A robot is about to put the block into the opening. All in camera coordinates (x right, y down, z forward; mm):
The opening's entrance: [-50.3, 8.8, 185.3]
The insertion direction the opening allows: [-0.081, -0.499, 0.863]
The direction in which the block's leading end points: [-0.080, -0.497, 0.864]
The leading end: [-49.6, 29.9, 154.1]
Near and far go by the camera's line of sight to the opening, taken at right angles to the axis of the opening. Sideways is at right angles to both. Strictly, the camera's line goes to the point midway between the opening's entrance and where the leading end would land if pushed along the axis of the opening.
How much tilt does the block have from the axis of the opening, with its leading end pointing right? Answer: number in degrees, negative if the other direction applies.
0

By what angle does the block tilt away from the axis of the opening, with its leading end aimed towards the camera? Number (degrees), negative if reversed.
0

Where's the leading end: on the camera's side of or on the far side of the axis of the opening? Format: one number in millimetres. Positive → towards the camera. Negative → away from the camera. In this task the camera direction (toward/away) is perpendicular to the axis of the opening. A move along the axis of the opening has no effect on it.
-3.3

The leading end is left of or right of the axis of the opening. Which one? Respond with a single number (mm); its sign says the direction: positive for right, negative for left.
-1.2
